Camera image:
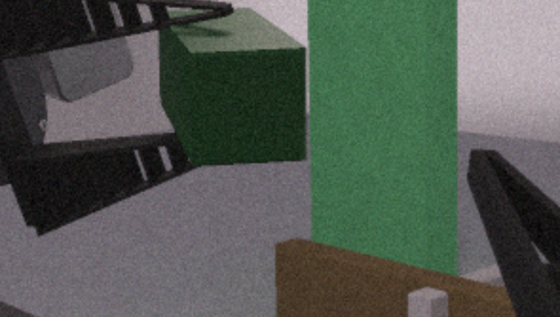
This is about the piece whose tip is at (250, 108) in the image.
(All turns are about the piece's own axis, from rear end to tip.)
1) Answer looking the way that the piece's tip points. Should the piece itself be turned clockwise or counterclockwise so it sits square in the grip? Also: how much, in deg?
clockwise, 16.7°
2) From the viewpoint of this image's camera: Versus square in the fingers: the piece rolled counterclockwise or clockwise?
clockwise
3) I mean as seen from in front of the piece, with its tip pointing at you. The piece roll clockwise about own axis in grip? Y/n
yes
